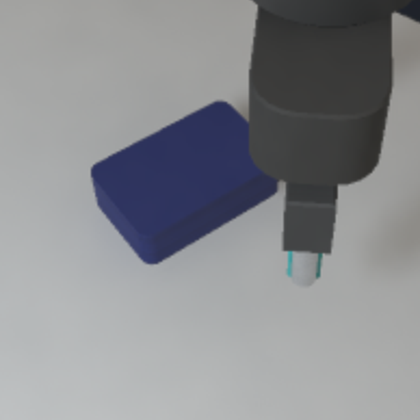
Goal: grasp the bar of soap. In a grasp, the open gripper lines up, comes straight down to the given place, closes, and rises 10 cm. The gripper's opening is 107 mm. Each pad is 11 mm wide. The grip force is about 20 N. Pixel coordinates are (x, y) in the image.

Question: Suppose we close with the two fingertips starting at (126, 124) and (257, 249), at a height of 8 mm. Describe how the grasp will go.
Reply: It's held firmly, and lifts cleanly.
